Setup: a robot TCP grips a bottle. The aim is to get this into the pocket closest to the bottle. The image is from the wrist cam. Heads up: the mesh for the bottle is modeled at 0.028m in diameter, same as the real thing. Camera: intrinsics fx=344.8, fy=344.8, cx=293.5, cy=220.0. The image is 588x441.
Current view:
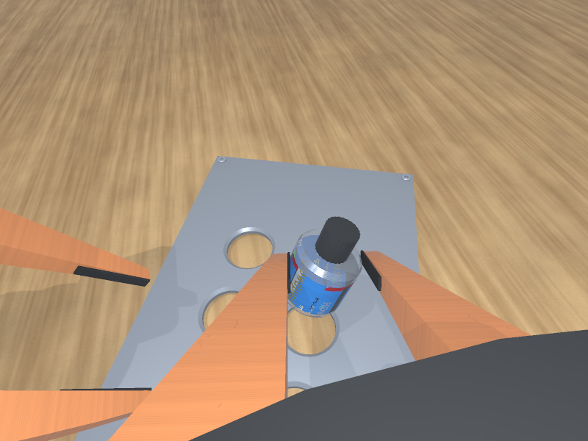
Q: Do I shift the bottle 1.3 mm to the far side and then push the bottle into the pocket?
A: Not yet. Swing the bottle's upper end 18° left and 10° to the near side, pivoting on its bottom. Then make that move, and slide it straight in.
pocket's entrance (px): (308, 325)
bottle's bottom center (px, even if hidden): (309, 292)
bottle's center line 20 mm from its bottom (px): (324, 263)
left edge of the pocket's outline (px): (281, 325)
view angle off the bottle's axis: 42°
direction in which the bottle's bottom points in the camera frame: [-0.29, 0.73, 0.62]
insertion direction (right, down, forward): [0.03, 0.65, 0.76]
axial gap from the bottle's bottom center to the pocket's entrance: 38.4 mm
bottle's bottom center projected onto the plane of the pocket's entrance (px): (308, 327)
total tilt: 21°
